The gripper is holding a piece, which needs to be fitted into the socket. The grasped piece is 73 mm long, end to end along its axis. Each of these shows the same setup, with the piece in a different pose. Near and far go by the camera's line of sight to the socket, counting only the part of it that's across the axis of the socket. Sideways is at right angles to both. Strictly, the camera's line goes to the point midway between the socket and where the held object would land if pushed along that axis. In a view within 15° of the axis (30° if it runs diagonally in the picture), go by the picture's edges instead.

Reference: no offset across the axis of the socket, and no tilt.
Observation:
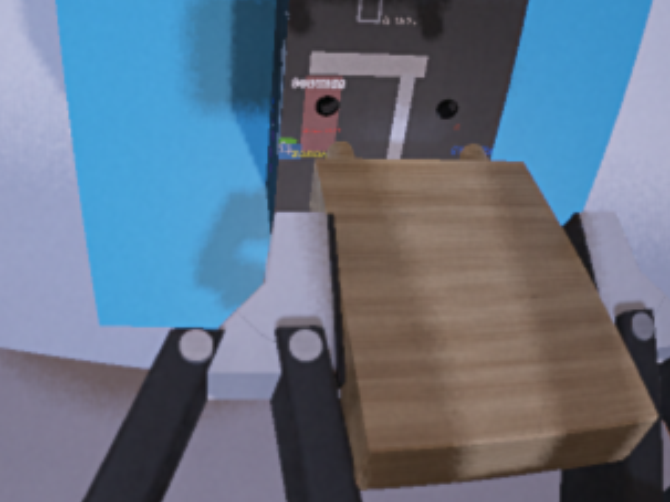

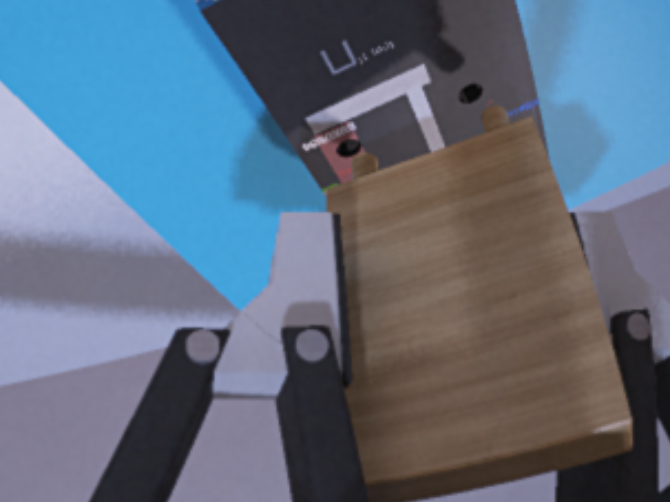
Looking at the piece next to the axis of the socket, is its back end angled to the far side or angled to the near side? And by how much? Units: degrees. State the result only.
9° to the near side
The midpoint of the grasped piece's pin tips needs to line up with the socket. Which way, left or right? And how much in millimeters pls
2.1 mm left
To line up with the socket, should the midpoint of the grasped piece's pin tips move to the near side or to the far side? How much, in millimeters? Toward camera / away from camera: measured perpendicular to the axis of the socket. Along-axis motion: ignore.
0.1 mm to the far side
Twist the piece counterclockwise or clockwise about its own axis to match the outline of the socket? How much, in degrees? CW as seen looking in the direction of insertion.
2° clockwise
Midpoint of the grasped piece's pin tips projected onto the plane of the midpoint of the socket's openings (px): (418, 116)

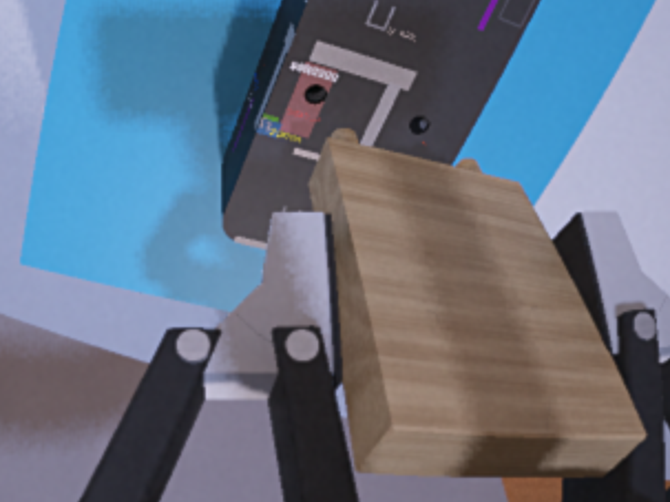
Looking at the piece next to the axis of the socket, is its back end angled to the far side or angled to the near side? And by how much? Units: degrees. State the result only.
0°
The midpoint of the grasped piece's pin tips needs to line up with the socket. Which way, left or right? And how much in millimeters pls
4.5 mm left
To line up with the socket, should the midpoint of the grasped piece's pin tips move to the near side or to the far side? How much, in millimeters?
5.3 mm to the far side
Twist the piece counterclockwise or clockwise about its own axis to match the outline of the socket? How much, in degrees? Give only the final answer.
3° clockwise
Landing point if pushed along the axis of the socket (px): (378, 86)

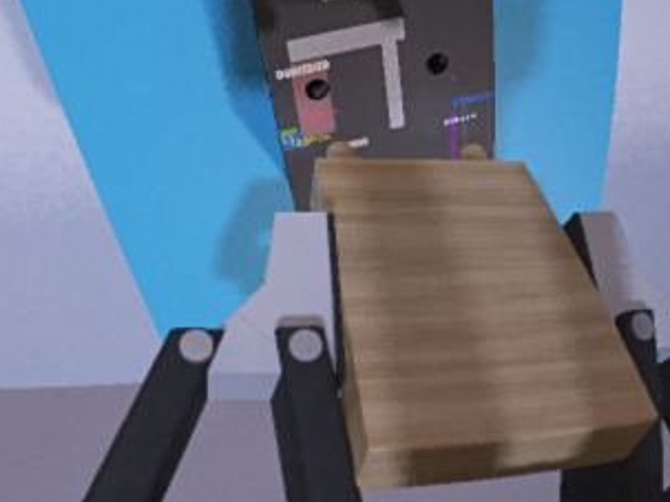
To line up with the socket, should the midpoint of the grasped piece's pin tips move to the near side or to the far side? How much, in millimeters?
6.4 mm to the near side
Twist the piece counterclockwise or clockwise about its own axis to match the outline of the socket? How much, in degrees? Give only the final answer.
14° counterclockwise
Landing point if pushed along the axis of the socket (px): (380, 101)

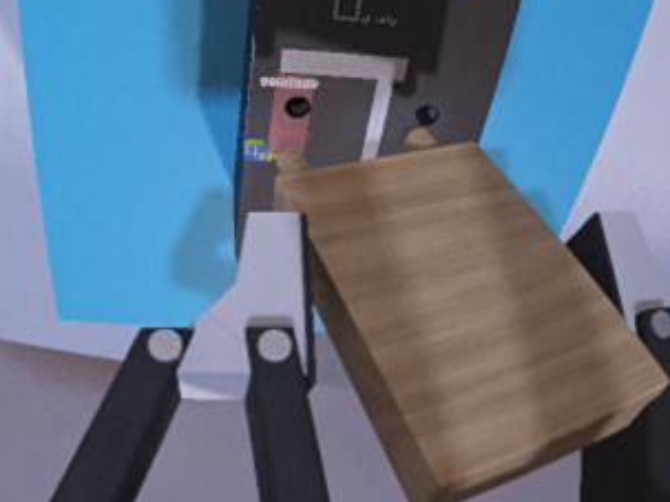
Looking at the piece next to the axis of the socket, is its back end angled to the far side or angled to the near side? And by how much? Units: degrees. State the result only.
8° to the far side
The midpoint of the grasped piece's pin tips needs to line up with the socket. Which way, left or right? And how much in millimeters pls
4.0 mm right
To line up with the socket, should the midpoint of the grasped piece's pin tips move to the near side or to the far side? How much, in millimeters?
0.2 mm to the near side
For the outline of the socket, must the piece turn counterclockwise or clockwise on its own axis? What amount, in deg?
3° clockwise
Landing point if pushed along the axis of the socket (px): (346, 117)
